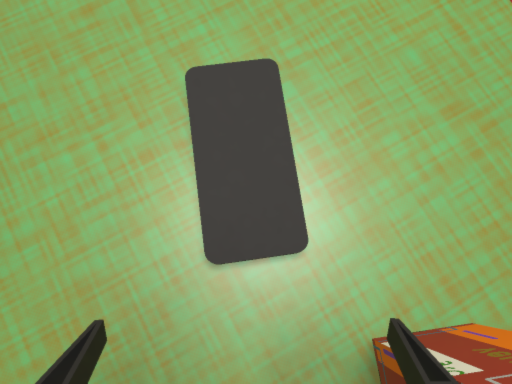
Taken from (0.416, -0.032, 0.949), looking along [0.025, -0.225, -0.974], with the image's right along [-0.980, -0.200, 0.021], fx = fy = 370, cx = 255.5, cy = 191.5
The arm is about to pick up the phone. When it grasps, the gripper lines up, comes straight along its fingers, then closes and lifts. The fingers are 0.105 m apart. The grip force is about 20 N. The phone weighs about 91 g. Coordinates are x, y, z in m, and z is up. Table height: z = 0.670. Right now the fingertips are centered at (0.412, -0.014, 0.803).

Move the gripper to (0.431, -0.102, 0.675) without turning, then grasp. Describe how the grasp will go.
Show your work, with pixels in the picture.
Open fingertips: (178, 181) and (315, 181)
Their height above the table: 0.005 m
Way in: clear.
The fingers overlap it by 0.009 m from their tips.
Width at the pads: 0.077 m
Once gripped, the pads press on it about 10° from head-on.
Weight: about 91 g
Center of mass: (243, 156)
The pads can hold that.
Answer: It's held firmly, and lifts cleanly.

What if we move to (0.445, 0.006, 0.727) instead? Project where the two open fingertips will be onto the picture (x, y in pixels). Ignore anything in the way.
(88, 335) and (275, 334)
